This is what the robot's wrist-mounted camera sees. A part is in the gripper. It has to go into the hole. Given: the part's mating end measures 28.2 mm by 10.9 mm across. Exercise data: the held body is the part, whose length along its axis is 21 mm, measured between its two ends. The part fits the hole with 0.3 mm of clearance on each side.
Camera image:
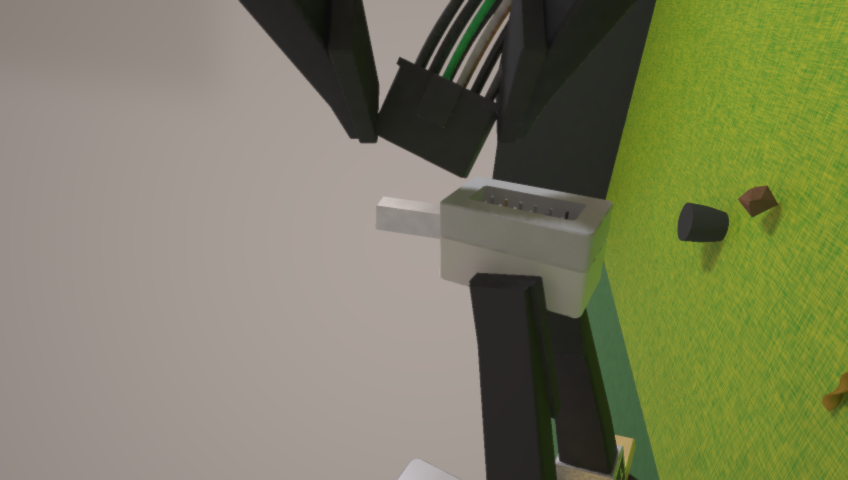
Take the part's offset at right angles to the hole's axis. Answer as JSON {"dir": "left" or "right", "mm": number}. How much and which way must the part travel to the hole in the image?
{"dir": "right", "mm": 29.1}
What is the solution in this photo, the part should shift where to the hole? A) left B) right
B
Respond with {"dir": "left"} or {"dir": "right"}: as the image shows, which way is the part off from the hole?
{"dir": "left"}
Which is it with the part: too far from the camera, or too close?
Too far from the camera, 8.7 mm.
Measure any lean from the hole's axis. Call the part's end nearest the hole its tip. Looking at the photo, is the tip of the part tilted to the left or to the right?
To the left.
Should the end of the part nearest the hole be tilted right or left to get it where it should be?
right
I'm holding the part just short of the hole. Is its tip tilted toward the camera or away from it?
Toward the camera.
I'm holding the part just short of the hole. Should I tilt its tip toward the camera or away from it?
Away from the camera.
